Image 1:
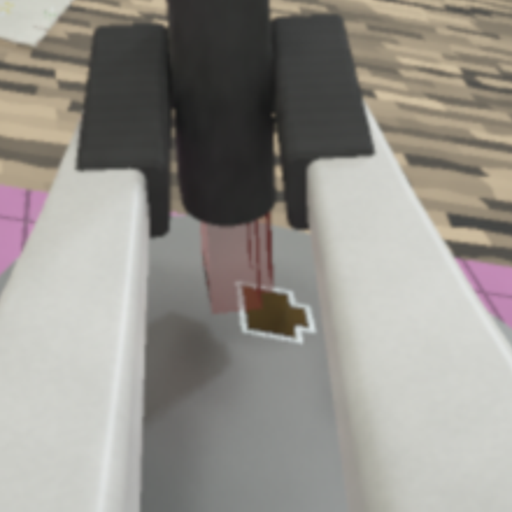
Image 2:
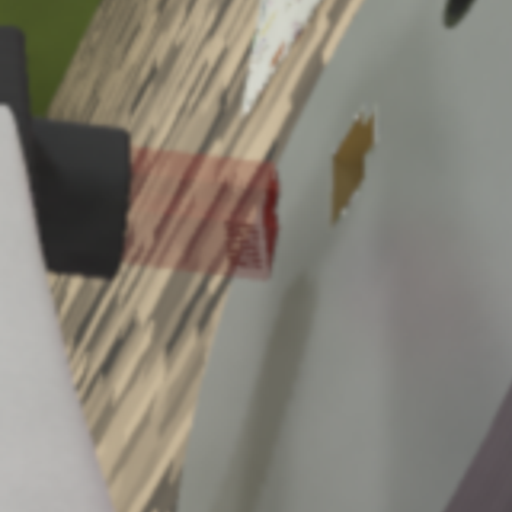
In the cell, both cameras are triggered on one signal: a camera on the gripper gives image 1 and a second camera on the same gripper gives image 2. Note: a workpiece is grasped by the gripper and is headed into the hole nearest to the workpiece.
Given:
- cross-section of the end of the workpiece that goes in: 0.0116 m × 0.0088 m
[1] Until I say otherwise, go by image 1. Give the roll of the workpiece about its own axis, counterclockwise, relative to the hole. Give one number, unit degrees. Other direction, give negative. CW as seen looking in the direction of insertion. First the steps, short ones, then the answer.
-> Across its leading end, its midline runs from (199, 290) to (262, 282)
Matched to the hole, that would run from (199, 288) to (263, 284)
So it's rolled about 5° counterclockwise
Answer: 5

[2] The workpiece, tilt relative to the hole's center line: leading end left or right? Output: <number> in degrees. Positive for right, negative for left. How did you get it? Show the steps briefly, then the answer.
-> Leading end at (231, 286)
30 mm back along its center line: (221, 89)
If it were straight, that would be at (283, 83)
The difference has a component of 57.6 px left
At about 7.72 px/mm, that's 57.6 / 7.72 = 7.5 mm
Its back end leans asin(7.5 / 30) = 14° that way, so its leading end points right
Answer: 14

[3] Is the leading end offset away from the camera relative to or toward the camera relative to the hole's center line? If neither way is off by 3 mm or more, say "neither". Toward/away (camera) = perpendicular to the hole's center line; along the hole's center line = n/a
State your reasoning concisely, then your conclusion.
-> Image 1: leading end at (231, 286), hole at (268, 311)
Image 2: leading end at (270, 221), hole at (348, 166)
Let g be the gap along the axis, d the offset away from image 1's camera, and s the offset to the right in image 1
s ≈ -5.9 mm
In image 1 it looks 1.7 mm out along the axis: 0.88 g + 0.48 d + 0.01 s = 1.7
In image 2 it looks 8.3 mm across the axis (down is positive): -0.7 d - 0.71 s = 8.3
Solving: g = 5.2 mm, d = -5.9 mm
Answer: toward

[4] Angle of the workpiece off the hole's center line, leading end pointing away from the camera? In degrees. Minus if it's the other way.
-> 9
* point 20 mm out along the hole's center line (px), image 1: (302, 183)
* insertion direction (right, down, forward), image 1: [-0.23, 0.95, 0.22]
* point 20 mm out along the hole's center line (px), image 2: (169, 89)
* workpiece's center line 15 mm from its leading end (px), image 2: (124, 203)
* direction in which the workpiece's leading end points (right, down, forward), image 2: [0.99, 0.11, -0.06]
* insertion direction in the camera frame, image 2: [0.92, 0.39, 0.00]
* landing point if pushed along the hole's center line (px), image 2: (316, 241)
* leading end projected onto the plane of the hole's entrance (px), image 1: (222, 319)
